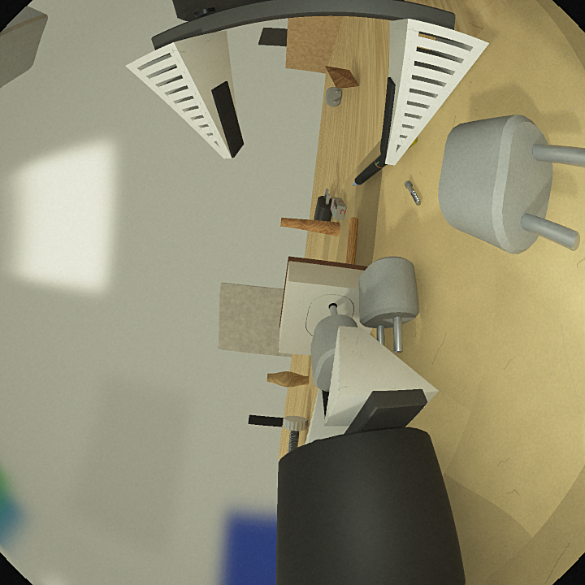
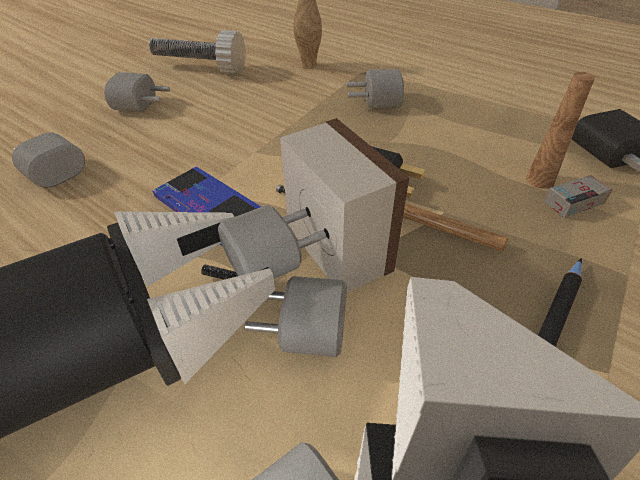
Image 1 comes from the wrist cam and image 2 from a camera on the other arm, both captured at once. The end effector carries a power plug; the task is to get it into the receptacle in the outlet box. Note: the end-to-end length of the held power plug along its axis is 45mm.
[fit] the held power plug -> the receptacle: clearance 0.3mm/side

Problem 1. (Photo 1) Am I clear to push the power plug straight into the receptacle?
Yes. It's lined up and straight, so push it straight in.
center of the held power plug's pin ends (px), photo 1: (329, 319)
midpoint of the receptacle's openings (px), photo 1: (329, 318)
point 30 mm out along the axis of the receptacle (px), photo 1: (336, 351)
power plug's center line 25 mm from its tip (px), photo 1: (334, 346)
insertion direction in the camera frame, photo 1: [-0.01, -0.54, 0.84]
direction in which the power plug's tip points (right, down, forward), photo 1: [0.00, -0.54, 0.84]
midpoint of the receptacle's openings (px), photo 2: (317, 222)
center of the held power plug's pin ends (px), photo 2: (315, 222)
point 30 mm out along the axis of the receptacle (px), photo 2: (263, 243)
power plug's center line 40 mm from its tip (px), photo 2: (242, 252)
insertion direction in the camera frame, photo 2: [0.87, -0.37, 0.34]
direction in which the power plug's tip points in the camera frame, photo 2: [0.86, -0.37, 0.34]
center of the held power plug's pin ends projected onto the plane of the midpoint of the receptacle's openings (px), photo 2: (317, 222)
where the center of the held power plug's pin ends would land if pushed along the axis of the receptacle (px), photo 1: (329, 318)
